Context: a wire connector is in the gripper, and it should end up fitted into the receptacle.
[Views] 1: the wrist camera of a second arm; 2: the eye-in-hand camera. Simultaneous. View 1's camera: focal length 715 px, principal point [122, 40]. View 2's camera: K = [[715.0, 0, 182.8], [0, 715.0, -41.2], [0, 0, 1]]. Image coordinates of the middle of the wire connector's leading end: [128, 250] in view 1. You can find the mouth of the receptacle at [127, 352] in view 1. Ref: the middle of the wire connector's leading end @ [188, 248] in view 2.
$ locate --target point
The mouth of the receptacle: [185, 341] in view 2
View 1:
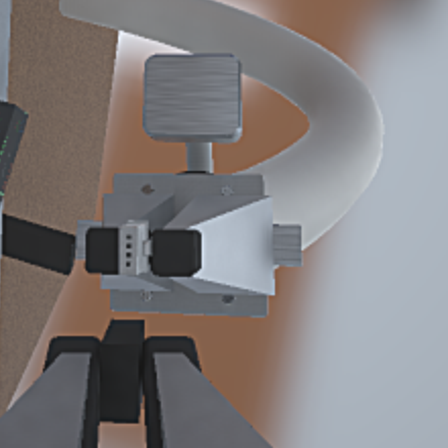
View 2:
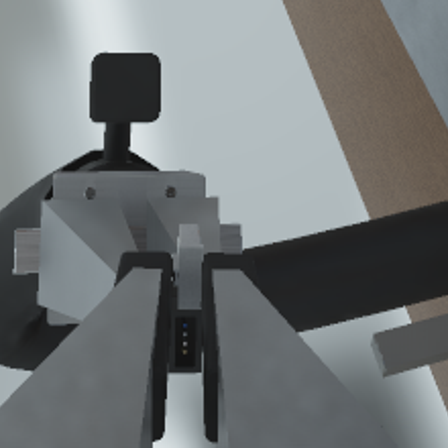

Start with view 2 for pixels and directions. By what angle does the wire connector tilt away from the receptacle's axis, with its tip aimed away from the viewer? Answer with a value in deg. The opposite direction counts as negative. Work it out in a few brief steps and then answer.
If it were straight, the wire connector would be seen about 19° from end-on
It's seen about 20° from end-on
Its back end leans 20 - 19 = 1° away from the viewer, so its tip points toward the viewer
Final answer: -1
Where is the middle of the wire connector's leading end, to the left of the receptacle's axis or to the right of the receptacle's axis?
Right
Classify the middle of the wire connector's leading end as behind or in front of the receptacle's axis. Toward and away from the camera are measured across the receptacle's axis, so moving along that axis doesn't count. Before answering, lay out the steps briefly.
View 2: tip at [188, 248], receptacle at [185, 341]
View 1: tip at [128, 250], receptacle at [127, 352]
Let g be the gap along the axis, d the offset away from view 2's camera, and s the offset to the right in view 2
s ≈ 5.9 mm
In view 2 it looks -18.2 mm out along the axis: 0.43 g + 0.9 d - 0.03 s = -18.2
In view 1 it looks 20.8 mm out along the axis: 0.23 g - 0.97 d = 20.8
Solving: g = 2.0 mm, d = -21.0 mm
Final answer: In front
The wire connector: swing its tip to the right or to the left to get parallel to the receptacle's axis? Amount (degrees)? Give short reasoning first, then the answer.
Tip at [188, 248]
10 mm back along its center line: [189, 265]
If it were straight, that would be at [193, 263]
The difference has a component of 3.7 px to the left
At about 4.69 px/mm, that's 3.7 / 4.69 = 0.8 mm
Its back end leans asin(0.8 / 10) = 5° that way, so its tip points to the right
Final answer: 5 deg left
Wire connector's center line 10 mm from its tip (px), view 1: [134, 247]
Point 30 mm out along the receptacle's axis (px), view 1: [135, 325]
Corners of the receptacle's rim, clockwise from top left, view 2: [175, 316], [196, 316], [195, 367], [174, 367]
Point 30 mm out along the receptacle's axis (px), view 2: [201, 417]
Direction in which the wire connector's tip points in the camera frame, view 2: [-0.02, 0.04, 1.00]
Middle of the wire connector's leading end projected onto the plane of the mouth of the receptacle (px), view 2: [187, 244]
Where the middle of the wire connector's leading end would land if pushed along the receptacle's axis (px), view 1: [128, 251]
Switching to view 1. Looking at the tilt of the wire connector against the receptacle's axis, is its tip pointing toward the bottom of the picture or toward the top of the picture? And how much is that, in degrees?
2 deg up
